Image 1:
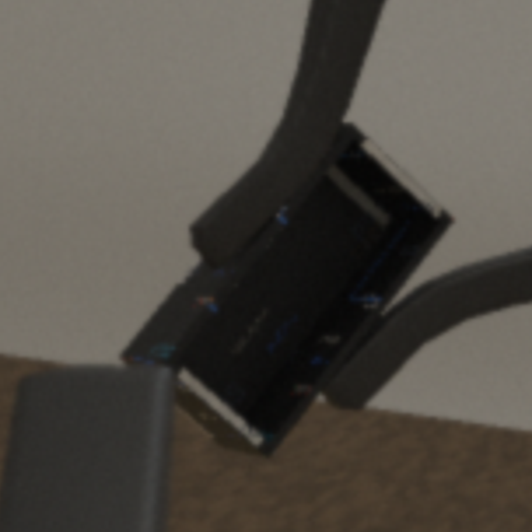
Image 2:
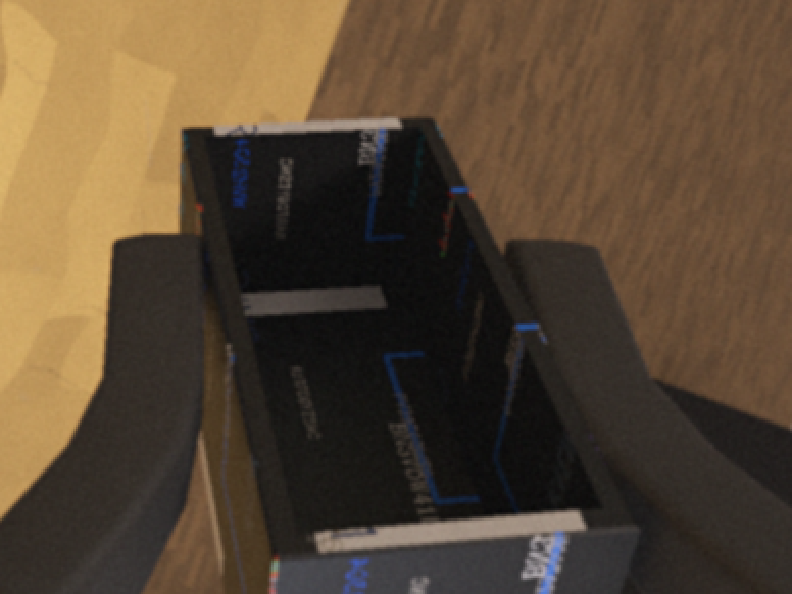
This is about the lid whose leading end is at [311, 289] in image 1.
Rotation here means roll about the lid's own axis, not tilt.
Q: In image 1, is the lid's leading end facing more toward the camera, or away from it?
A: toward
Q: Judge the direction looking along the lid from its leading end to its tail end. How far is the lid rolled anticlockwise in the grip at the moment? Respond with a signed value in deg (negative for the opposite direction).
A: +7
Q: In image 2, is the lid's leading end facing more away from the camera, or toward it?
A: toward
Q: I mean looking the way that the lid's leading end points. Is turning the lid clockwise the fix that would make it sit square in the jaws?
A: no
